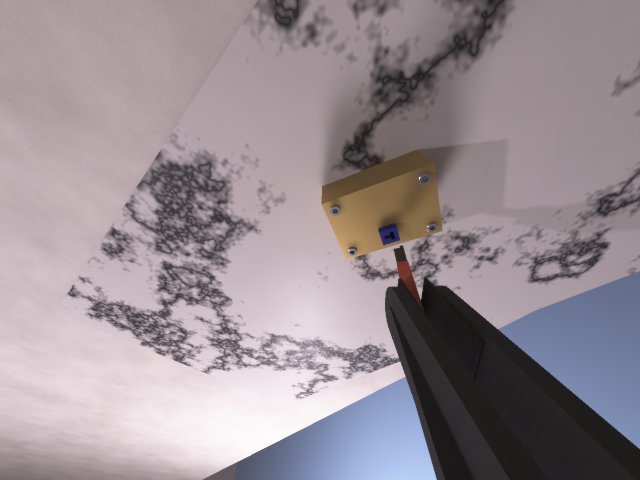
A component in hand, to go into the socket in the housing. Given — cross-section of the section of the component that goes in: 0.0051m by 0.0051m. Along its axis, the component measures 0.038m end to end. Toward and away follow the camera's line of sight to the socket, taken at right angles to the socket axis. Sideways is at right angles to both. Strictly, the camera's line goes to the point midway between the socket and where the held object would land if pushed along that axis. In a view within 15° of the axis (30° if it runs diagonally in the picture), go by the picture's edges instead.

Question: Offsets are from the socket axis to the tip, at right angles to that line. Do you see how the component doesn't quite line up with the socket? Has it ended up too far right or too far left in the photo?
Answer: It's ended up too far right.

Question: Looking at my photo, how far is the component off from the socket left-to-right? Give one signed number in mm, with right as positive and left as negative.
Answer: +1 mm

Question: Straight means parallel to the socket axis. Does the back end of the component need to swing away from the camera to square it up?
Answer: No

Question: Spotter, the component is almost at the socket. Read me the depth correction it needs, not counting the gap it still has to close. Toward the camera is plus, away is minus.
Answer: +5 mm

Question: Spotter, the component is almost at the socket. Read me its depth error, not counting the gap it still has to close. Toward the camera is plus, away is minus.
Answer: -5 mm

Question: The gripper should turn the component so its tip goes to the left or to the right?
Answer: So the tip goes to the left.

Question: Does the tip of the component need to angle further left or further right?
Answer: Further left
